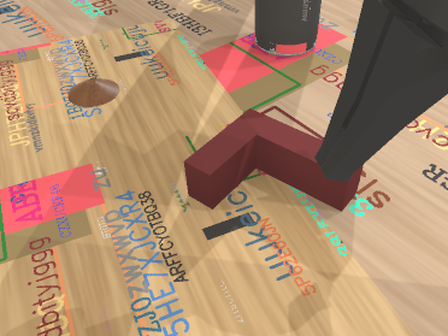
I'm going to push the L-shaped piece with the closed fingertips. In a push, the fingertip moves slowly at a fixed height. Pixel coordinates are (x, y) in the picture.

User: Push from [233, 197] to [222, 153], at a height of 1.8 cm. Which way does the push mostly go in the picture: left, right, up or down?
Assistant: up

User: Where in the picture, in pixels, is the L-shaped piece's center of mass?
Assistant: [269, 160]

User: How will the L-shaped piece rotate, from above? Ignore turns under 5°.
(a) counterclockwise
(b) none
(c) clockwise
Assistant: c
